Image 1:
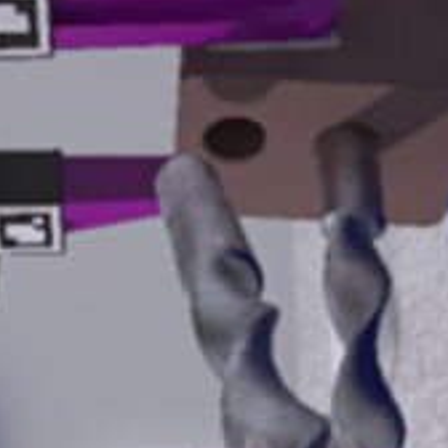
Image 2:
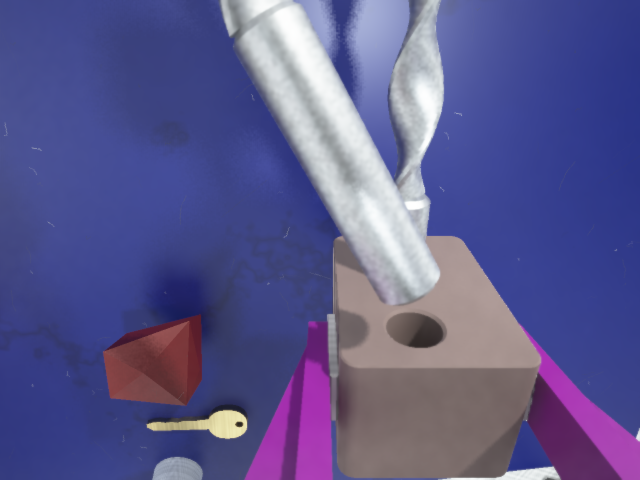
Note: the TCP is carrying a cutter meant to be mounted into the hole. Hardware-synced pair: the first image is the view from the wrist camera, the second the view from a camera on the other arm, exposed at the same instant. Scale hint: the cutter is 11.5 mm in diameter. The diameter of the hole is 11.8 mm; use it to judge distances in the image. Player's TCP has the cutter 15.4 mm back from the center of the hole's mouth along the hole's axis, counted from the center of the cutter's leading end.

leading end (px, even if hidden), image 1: (187, 183)
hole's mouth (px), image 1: (235, 140)
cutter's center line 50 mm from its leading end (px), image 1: (226, 292)
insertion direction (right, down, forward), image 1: [0.10, -0.77, 0.63]
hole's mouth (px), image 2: (414, 326)
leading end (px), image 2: (411, 288)
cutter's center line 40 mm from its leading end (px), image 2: (293, 74)
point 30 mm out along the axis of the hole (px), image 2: (431, 191)
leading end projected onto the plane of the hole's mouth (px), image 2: (403, 356)
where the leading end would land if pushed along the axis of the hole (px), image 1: (190, 123)
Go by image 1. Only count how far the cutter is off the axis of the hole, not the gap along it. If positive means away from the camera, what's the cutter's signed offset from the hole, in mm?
-4.3 mm
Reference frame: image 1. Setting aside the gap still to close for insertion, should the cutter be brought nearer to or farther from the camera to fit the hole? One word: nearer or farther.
farther
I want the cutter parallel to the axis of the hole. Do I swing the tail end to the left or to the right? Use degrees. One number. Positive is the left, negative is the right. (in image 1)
8
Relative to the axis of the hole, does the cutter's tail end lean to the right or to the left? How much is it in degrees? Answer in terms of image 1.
right, 8 degrees
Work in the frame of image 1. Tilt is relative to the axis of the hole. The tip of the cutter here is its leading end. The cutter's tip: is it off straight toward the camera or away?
Away, by 30°.
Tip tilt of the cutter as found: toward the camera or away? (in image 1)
As found, the tip is tilted 30° away from the camera.
